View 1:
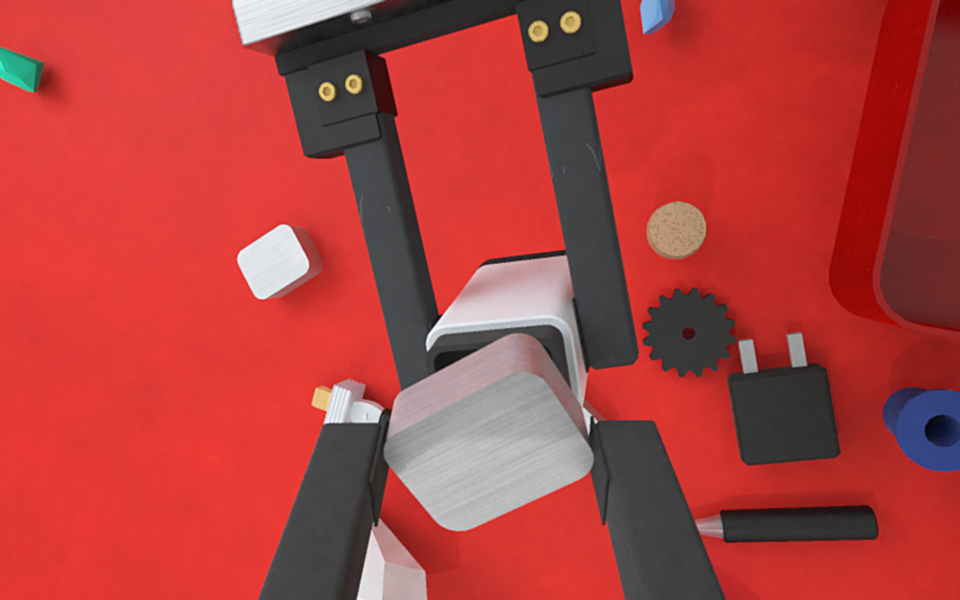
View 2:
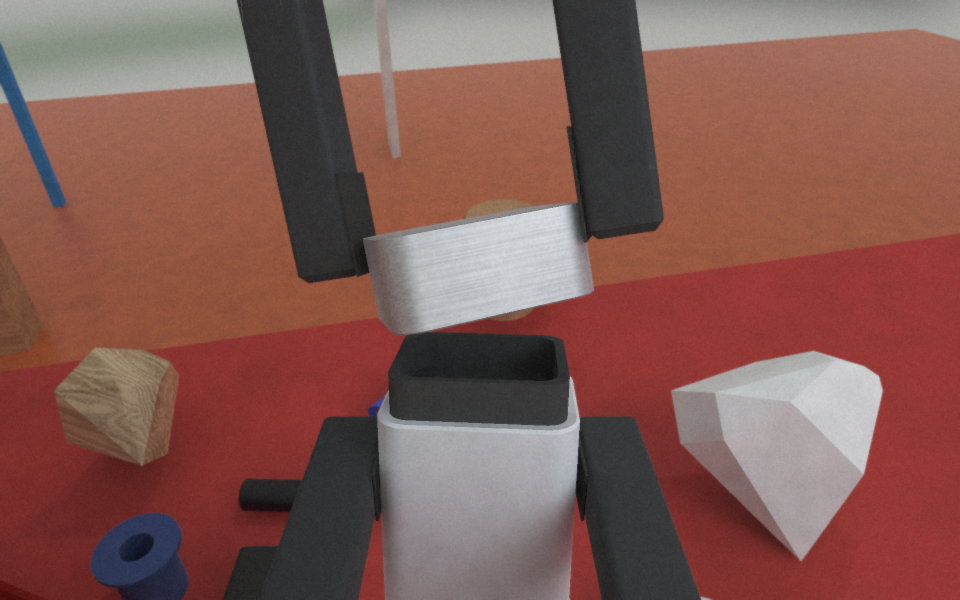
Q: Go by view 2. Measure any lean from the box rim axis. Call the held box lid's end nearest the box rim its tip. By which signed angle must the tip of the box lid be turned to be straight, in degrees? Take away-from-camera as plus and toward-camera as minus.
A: +8°

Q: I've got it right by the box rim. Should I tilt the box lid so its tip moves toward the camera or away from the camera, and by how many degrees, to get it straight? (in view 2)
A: Tip away from the camera, 8°

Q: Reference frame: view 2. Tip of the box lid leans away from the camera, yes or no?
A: No

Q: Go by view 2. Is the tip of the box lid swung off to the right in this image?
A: Yes.

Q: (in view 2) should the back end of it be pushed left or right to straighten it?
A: right
